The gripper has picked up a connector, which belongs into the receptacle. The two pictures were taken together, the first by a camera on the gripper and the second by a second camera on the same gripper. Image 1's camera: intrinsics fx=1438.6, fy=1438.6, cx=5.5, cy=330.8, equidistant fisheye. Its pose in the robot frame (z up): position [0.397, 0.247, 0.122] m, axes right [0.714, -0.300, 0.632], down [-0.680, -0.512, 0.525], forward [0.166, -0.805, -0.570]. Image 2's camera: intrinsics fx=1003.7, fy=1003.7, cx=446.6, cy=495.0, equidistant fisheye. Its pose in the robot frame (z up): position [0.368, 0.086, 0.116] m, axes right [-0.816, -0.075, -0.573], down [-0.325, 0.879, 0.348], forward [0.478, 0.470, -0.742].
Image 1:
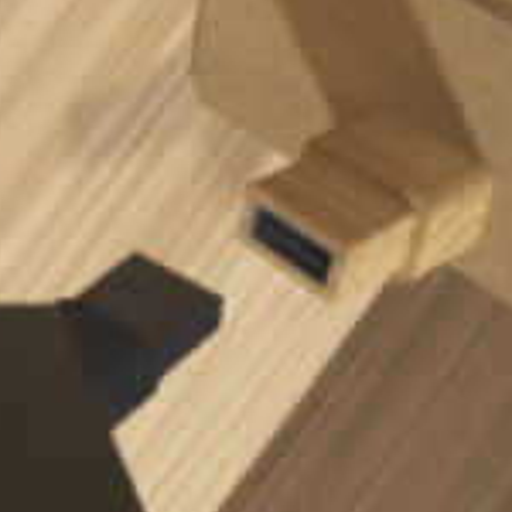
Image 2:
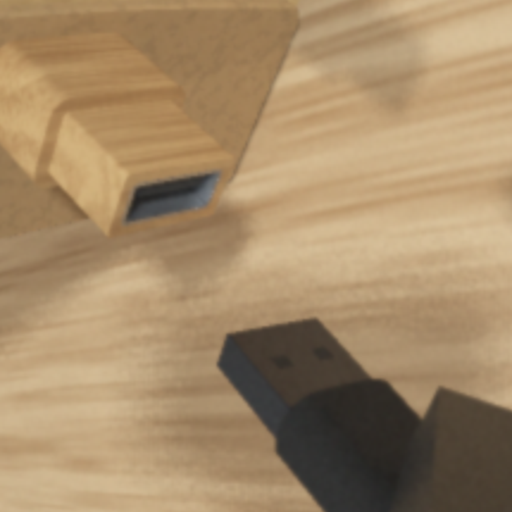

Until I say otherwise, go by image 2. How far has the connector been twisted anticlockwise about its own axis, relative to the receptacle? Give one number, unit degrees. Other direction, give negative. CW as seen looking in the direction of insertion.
1

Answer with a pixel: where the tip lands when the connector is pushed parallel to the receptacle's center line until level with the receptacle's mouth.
(153, 223)

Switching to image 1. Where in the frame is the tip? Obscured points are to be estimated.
(178, 287)

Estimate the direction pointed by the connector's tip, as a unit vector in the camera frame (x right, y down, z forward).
[0.67, -0.50, 0.56]

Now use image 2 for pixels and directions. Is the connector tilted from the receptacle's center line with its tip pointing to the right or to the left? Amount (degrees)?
3° right

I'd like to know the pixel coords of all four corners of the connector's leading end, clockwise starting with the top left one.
(225, 331), (316, 315), (304, 347), (214, 365)

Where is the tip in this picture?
(266, 339)

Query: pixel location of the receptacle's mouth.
(172, 196)

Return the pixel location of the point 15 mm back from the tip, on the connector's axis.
(348, 434)

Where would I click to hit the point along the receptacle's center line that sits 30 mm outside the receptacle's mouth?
(345, 368)

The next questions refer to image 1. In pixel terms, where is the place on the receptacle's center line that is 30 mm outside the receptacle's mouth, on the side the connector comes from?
(102, 338)

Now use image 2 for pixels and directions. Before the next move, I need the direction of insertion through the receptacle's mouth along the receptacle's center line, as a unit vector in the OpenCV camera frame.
[-0.69, -0.70, 0.21]

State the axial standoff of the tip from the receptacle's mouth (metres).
0.0208

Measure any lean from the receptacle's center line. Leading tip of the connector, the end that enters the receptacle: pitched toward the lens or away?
Away

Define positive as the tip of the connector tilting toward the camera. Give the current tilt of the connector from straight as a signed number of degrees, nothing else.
-10

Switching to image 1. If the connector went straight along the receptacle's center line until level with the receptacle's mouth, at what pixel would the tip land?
(305, 225)

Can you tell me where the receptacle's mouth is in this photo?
(290, 244)

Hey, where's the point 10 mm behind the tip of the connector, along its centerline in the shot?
(120, 334)

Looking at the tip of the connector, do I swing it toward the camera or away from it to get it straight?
Toward

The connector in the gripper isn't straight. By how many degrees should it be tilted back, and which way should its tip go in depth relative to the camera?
3°, tip toward the camera
